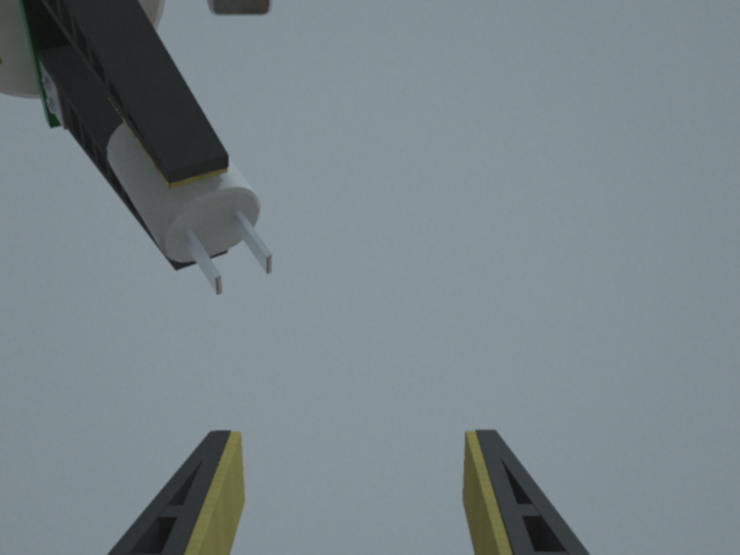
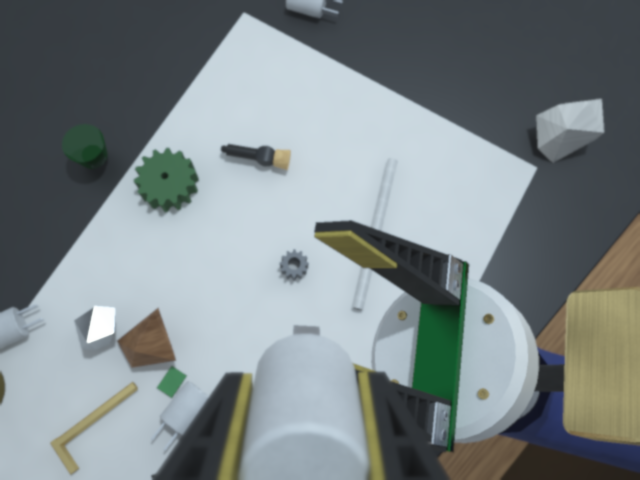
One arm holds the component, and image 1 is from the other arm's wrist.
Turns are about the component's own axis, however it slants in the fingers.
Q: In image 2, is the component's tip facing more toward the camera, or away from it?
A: away

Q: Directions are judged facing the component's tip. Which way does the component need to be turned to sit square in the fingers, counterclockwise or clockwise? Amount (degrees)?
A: 4° clockwise

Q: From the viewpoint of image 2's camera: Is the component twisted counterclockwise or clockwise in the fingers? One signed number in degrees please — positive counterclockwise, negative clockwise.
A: -4
